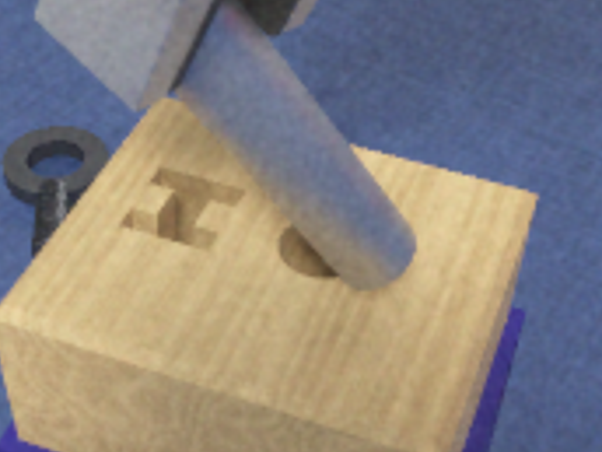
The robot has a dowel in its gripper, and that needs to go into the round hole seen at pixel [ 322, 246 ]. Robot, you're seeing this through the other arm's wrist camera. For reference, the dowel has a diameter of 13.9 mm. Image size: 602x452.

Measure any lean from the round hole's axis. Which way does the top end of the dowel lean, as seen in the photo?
Left

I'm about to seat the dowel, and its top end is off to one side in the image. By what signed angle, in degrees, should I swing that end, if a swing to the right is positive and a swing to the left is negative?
30.6°

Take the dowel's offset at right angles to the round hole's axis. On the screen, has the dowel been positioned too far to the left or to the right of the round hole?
It has been positioned too far to the right.

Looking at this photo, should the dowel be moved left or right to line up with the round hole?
It should be moved left.

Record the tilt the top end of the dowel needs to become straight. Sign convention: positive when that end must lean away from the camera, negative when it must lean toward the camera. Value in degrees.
10.9°

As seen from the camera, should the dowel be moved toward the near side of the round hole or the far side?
far

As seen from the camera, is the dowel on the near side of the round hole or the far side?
near
